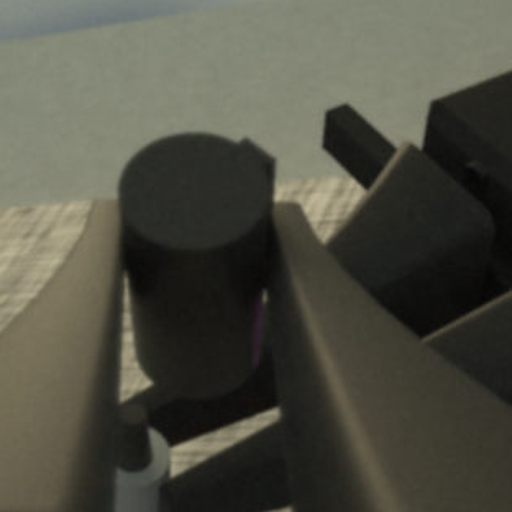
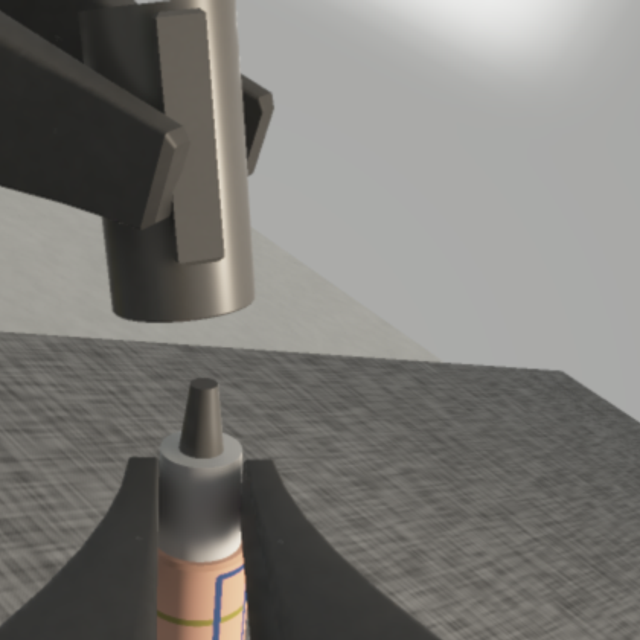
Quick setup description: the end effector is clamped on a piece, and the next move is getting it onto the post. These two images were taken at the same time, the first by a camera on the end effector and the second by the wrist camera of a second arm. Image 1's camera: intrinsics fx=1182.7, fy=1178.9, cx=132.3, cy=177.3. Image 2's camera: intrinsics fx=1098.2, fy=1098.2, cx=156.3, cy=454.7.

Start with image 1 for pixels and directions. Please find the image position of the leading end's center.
[197, 343]
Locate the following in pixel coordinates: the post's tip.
[133, 414]
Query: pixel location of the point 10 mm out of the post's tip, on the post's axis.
[133, 367]
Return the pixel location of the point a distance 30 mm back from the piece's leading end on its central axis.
[193, 204]
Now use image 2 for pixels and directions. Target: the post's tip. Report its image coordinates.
[204, 383]
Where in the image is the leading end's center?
[183, 304]
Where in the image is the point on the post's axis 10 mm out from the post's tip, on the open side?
[207, 311]
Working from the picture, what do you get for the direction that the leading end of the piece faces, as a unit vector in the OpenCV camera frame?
[0.10, 0.93, 0.36]
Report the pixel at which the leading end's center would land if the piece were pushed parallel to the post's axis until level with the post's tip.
[180, 410]
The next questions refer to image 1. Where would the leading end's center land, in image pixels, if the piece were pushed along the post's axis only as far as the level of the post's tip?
[193, 409]
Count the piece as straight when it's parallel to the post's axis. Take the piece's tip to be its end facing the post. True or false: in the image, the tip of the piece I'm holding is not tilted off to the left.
True
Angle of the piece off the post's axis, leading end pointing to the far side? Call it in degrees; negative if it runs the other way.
10
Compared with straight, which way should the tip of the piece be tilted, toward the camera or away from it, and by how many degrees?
Toward the camera, 10°
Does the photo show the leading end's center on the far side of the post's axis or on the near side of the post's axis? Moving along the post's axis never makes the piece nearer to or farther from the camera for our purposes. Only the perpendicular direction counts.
Far side
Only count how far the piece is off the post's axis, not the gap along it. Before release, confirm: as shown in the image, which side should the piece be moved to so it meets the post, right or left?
Left
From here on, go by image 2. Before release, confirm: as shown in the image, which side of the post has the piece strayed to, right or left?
Left
